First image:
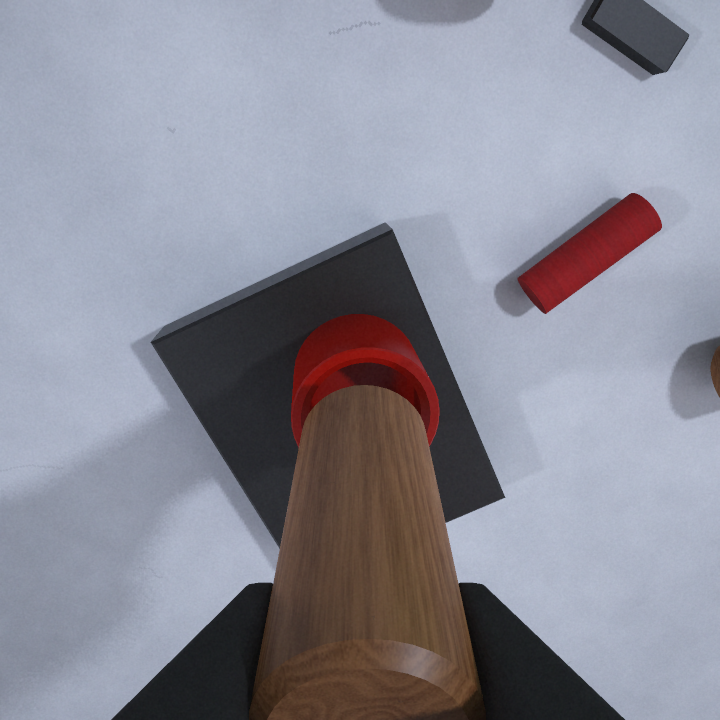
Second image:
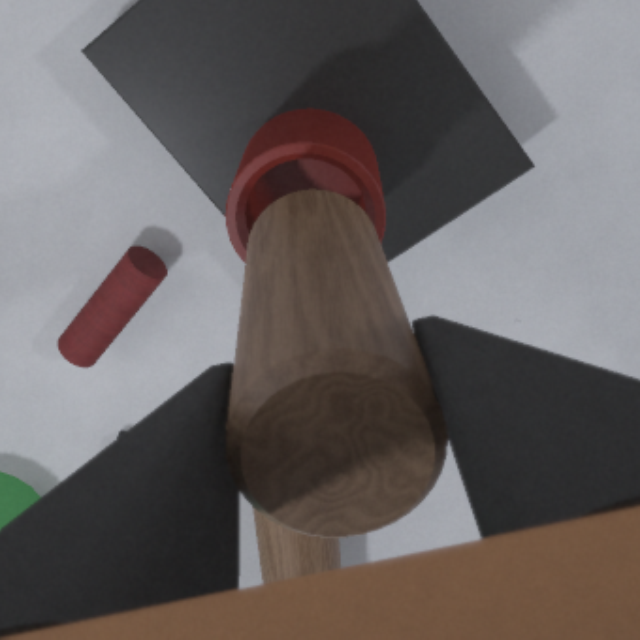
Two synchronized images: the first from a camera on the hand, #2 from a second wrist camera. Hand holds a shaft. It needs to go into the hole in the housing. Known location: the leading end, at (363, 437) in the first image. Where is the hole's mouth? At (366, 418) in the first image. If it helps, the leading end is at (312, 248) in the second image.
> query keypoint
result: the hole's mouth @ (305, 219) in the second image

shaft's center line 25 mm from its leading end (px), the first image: (364, 506)
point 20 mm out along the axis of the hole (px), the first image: (374, 459)
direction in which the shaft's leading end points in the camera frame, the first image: [0.00, -0.38, 0.92]
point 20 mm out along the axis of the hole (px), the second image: (301, 258)
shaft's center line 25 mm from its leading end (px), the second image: (318, 300)
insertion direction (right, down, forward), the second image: [0.07, -0.35, 0.93]
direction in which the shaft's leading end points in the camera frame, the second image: [0.00, -0.29, 0.96]
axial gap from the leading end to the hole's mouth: 1.28 cm
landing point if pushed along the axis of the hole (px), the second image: (314, 224)
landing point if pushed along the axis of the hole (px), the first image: (359, 412)
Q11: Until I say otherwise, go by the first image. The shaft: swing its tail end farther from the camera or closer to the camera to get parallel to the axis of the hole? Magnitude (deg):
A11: 2° closer
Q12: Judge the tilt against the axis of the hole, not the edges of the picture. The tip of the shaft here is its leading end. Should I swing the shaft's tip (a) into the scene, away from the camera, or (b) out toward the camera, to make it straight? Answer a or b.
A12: a
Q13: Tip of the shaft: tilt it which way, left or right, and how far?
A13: 5° to the left
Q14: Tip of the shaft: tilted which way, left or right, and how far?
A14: 5° to the right
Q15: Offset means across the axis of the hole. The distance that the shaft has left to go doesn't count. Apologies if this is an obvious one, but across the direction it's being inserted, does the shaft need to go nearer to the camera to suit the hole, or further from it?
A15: further
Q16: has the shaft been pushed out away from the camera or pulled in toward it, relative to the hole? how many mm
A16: pulled in toward the camera, 2.0 mm
